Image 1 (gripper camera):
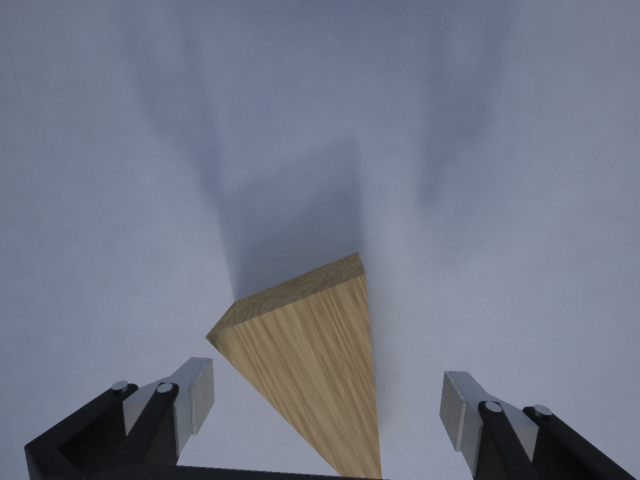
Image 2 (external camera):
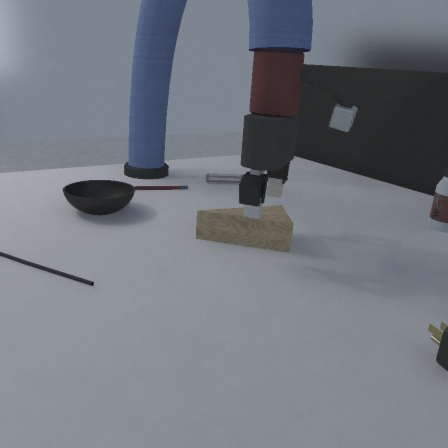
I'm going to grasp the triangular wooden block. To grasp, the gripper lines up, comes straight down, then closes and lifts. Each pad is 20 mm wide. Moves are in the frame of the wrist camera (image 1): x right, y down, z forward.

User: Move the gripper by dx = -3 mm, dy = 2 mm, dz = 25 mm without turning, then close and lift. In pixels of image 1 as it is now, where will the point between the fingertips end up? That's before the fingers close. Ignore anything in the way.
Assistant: [318, 365]

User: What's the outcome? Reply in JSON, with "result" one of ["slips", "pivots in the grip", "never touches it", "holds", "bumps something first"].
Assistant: {"result": "holds"}
